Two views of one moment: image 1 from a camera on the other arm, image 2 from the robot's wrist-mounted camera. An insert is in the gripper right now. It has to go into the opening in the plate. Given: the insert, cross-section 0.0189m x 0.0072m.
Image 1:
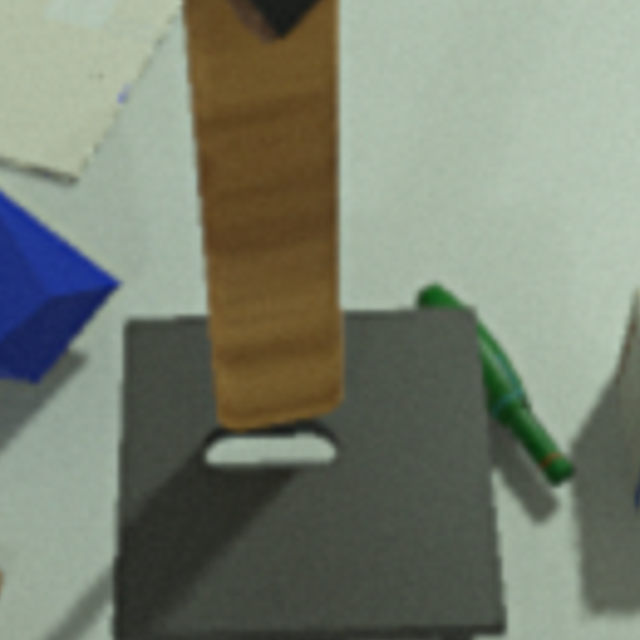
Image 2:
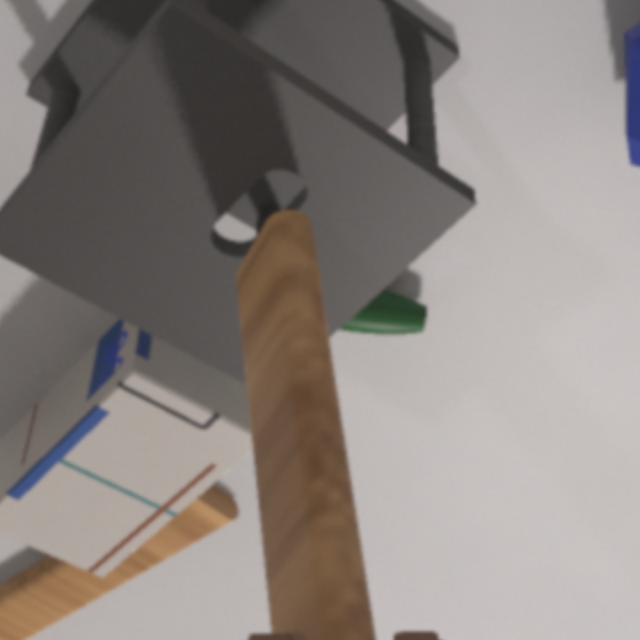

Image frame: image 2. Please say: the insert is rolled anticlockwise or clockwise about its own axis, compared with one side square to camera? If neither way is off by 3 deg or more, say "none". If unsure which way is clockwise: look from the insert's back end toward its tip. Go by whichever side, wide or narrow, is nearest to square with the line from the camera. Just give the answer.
clockwise
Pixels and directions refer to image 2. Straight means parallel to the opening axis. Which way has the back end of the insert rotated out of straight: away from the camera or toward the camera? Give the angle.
Away from the camera, 5°
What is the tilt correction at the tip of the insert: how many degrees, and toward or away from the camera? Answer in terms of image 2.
5° away from the camera
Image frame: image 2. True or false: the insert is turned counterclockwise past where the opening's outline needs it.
True
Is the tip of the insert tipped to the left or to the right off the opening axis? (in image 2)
left
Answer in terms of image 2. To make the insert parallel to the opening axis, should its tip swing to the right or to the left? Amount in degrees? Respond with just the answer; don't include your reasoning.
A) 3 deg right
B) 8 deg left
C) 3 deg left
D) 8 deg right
D
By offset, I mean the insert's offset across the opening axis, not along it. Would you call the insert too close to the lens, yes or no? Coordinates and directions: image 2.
No
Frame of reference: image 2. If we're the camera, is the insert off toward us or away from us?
away from us
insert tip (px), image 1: (279, 405)
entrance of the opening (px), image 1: (270, 445)
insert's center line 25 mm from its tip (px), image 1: (273, 275)
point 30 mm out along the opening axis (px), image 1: (262, 318)
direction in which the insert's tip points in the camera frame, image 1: [0.05, 0.65, 0.76]
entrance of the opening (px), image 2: (258, 214)
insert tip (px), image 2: (272, 251)
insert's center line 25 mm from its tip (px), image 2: (288, 376)
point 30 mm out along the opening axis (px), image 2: (247, 350)
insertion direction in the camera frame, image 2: [-0.01, -0.68, 0.73]
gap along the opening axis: 4.5 mm
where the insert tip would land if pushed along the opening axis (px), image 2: (274, 233)
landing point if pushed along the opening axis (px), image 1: (279, 422)
